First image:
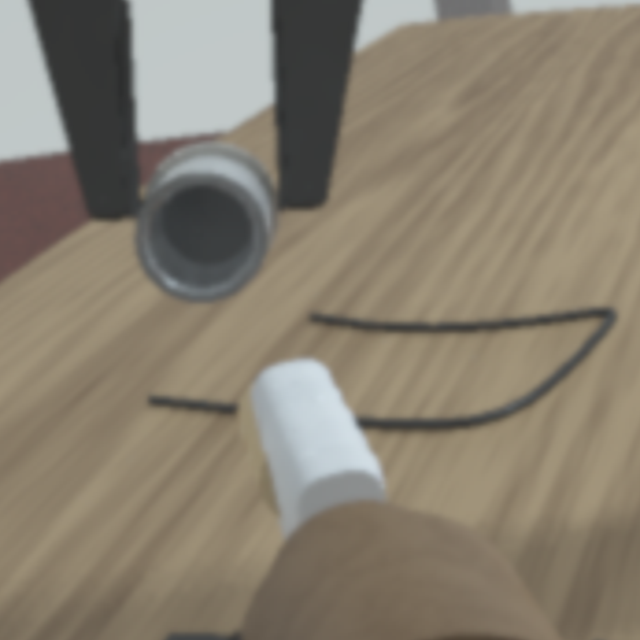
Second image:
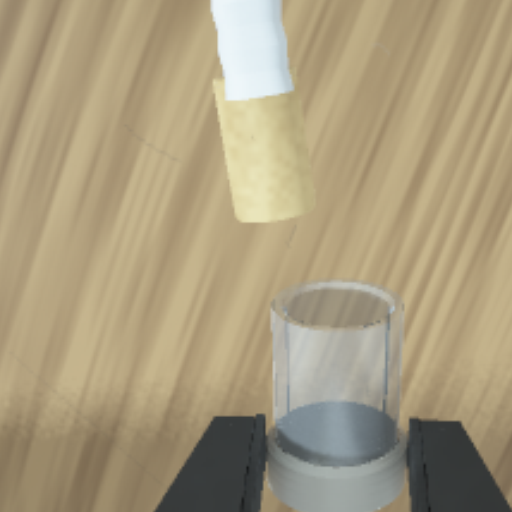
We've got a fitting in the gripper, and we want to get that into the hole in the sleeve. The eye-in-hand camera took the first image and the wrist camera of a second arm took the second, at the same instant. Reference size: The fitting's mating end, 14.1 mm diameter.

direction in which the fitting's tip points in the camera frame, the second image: [0.13, 0.92, 0.36]
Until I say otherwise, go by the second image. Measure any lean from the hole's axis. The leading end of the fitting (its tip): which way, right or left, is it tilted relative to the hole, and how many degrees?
Right, 8°
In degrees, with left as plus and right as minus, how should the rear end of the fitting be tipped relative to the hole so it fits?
-8°
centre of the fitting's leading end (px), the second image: (276, 212)
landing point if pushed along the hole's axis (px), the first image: (284, 402)
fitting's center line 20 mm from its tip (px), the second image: (258, 98)
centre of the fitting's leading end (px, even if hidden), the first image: (284, 412)
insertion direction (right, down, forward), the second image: [-0.02, 0.89, 0.45]
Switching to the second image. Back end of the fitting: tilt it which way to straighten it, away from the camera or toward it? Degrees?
Toward the camera, 6°
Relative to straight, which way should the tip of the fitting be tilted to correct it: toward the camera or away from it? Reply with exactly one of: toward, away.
away
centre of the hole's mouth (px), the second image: (337, 303)
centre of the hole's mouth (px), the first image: (200, 237)
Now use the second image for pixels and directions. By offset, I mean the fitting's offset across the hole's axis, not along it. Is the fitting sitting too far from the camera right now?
Yes
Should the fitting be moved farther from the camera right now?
No
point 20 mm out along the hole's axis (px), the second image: (339, 173)
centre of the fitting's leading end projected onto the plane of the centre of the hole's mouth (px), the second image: (276, 243)
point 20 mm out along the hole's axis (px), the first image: (191, 261)
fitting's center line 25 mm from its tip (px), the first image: (313, 479)
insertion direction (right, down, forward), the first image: [-0.08, -0.37, 0.92]
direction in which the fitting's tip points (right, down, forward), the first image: [-0.23, -0.45, 0.86]
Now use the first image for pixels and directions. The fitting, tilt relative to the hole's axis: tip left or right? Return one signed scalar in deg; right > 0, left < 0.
-9
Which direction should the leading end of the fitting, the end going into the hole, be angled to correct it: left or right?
right
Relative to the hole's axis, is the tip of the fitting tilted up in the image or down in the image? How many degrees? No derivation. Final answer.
5° up
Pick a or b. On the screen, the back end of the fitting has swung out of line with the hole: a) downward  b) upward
a
